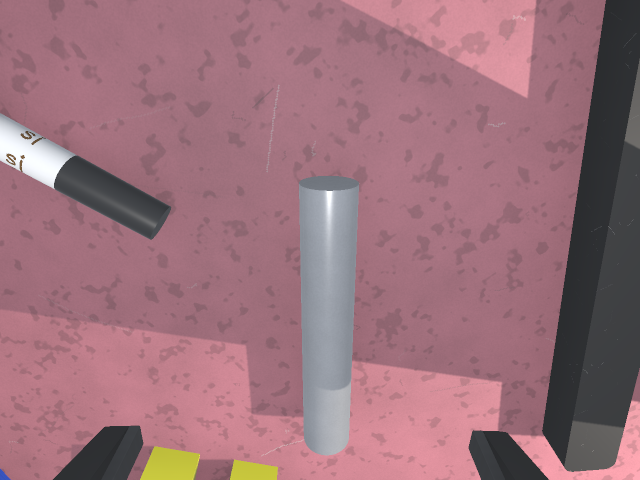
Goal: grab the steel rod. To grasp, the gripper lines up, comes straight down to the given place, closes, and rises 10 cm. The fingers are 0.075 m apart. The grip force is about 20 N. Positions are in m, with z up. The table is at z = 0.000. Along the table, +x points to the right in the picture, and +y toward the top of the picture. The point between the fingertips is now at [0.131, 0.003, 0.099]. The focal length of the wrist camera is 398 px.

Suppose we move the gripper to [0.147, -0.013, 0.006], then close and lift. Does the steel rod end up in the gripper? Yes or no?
Yes

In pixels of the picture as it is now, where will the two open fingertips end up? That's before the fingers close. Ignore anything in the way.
[266, 292] and [429, 295]
